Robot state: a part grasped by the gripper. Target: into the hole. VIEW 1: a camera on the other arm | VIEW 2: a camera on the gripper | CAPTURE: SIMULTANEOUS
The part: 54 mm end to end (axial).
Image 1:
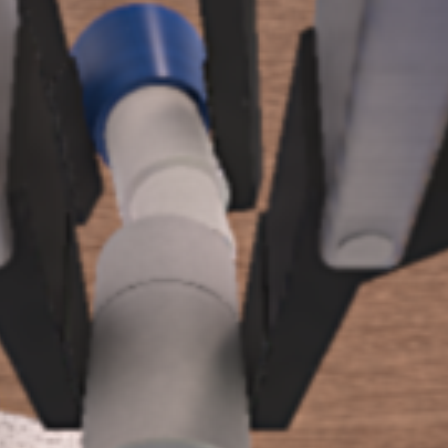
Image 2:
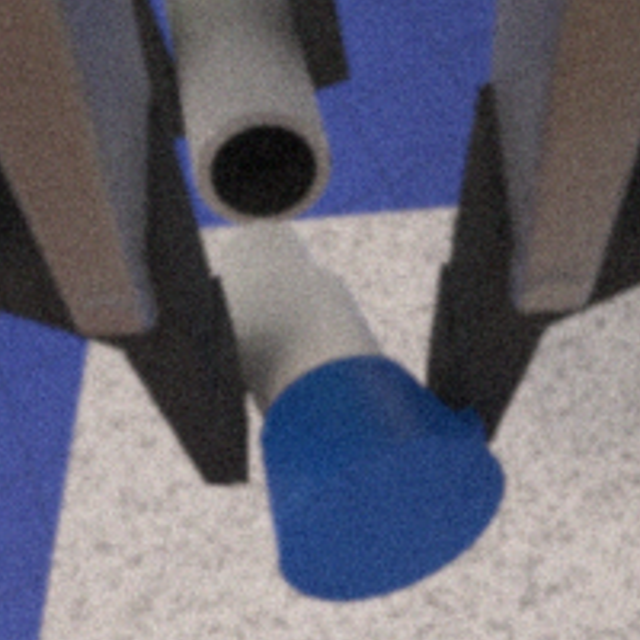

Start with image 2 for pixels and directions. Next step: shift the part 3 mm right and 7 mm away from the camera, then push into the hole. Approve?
No. That move goes the wrong way. Tilt the part's tail end 10° left and 9° away from the camera, pivoting on its tip. Move the part 3 mm right and 7 mm towards the camera. Then slide it straight in.
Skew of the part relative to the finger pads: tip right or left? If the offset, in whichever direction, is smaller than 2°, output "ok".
left
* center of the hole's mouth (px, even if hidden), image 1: [165, 274]
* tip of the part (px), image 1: [191, 262]
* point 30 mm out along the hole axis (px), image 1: [165, 171]
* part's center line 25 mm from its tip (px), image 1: [163, 168]
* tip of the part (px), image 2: [261, 266]
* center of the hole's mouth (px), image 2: [264, 173]
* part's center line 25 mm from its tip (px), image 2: [314, 369]
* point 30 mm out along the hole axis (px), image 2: [298, 322]
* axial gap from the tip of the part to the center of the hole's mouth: 12 mm
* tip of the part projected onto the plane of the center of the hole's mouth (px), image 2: [250, 212]
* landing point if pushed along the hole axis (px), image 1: [193, 307]
